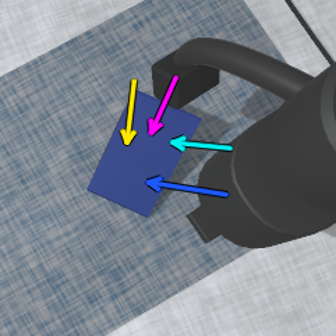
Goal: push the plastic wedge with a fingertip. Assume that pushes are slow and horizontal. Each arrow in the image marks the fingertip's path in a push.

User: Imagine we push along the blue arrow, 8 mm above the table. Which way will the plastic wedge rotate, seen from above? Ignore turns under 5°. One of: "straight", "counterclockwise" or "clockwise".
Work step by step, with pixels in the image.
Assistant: The push goes from (226, 194) to (148, 182).
In the image, it goes mostly left.
The center of mass is at (144, 146).
The push's line passes below the center of mass.
Pushing left, below the center of mass, turns it clockwise.
Answer: clockwise
